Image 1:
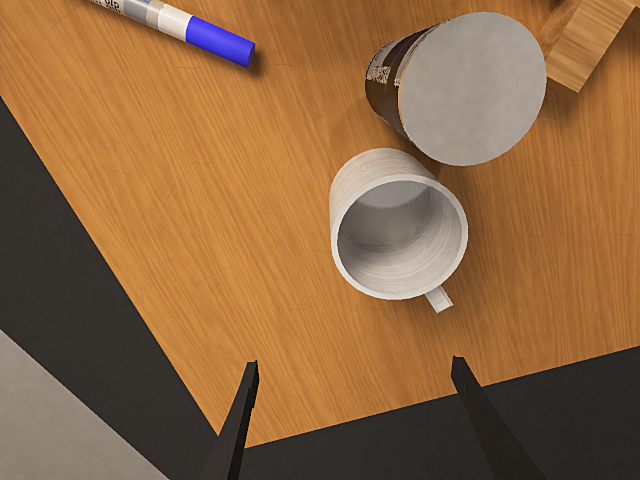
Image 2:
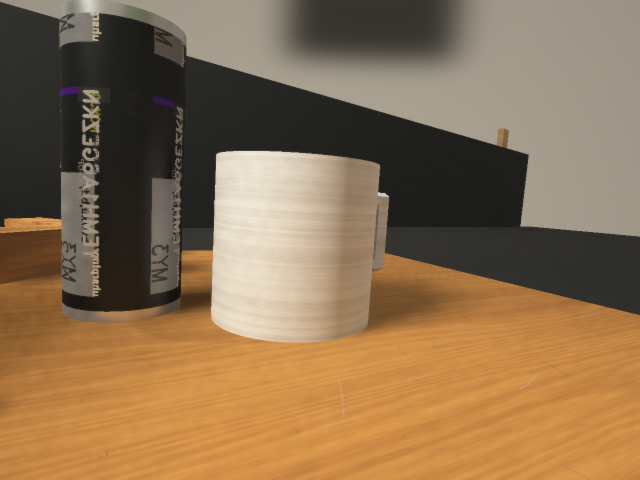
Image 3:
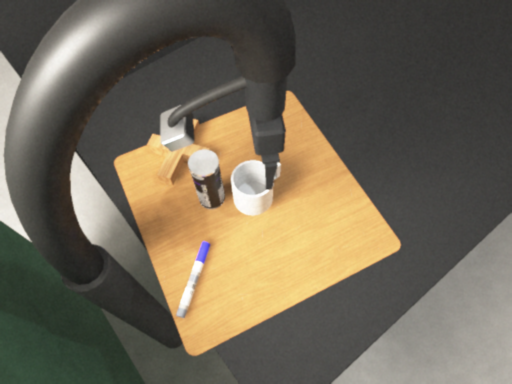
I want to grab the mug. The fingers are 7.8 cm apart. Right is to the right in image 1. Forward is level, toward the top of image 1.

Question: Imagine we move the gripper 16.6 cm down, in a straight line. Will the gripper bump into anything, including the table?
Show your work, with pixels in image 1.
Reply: Path of the gripper's tip: [354, 367] to [338, 222]
Height above the table: 16.2 cm to -0.3 cm
After 16.0 cm, a finger hits the mug at [389, 230].
Answer: Yes

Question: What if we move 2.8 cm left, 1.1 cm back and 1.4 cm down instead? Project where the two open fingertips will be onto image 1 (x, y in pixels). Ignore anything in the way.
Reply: [202, 368] and [376, 364]

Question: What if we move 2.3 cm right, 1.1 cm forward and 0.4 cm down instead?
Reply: [314, 341] and [509, 336]

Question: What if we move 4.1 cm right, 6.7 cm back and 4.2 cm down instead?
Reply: [348, 411] and [485, 408]

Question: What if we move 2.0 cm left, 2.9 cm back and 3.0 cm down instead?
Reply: [231, 375] and [386, 371]

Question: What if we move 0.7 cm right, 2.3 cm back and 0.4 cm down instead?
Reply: [279, 404] and [457, 401]

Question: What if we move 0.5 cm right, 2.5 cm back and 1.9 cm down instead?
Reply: [277, 383] and [442, 379]

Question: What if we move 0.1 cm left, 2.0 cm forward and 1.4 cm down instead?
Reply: [258, 309] and [445, 304]

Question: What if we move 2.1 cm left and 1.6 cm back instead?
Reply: [210, 401] and [396, 397]
